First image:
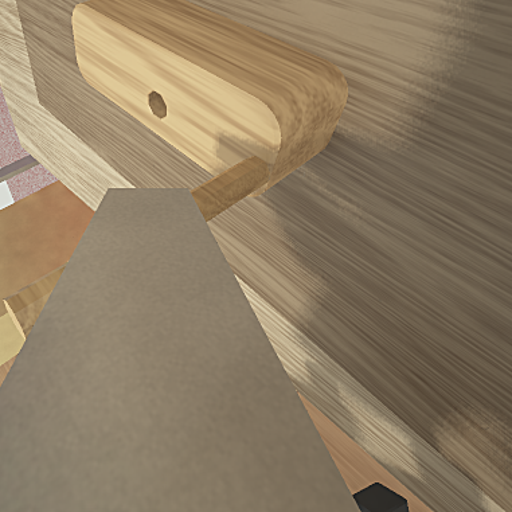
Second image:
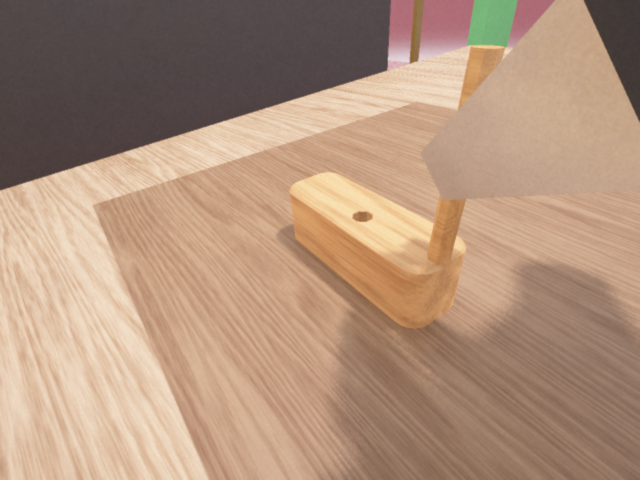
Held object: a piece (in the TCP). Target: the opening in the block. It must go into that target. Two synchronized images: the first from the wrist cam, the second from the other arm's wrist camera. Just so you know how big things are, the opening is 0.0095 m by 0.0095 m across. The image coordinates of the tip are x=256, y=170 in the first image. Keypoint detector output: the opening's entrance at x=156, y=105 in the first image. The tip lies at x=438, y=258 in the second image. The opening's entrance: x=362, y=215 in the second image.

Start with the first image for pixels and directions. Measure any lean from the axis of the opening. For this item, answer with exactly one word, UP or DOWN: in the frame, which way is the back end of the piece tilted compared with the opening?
UP
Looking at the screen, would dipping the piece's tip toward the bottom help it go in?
No
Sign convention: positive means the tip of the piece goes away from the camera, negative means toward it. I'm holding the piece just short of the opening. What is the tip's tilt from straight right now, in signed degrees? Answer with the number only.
3
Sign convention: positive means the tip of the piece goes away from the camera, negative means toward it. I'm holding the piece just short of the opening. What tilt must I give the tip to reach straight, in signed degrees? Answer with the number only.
-3
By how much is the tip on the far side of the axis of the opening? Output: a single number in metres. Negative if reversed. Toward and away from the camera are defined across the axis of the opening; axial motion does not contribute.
-0.029
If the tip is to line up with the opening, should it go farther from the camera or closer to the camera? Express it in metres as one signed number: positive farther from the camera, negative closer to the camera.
0.029
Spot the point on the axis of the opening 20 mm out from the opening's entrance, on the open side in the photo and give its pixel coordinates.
x=109, y=127
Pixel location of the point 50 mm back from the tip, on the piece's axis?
x=113, y=258
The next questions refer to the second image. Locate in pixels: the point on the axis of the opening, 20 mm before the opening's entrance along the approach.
x=362, y=177
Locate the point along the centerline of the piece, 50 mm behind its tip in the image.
x=468, y=131
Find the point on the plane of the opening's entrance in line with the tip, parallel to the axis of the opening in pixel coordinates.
x=438, y=259
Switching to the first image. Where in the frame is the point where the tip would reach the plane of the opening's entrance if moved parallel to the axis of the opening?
x=257, y=169
